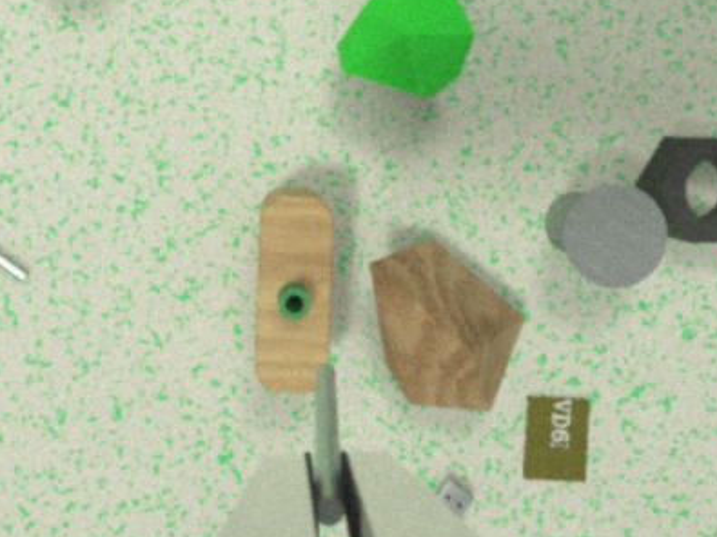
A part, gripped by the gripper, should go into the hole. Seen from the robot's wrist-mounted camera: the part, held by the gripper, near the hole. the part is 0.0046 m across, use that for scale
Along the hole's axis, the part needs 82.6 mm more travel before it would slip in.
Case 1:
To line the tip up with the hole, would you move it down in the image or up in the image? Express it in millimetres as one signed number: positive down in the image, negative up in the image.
+2.8
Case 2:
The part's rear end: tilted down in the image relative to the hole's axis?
Yes
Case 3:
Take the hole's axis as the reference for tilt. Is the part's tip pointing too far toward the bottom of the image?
No
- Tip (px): (325, 372)
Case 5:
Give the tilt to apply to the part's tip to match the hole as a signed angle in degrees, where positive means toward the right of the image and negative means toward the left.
-4°
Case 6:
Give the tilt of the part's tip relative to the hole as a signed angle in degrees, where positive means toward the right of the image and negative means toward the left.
+4°
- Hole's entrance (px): (294, 304)
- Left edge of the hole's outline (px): (285, 304)
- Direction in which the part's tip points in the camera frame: [0.05, -0.05, 1.00]
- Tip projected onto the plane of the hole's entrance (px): (305, 295)
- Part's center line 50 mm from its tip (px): (328, 478)
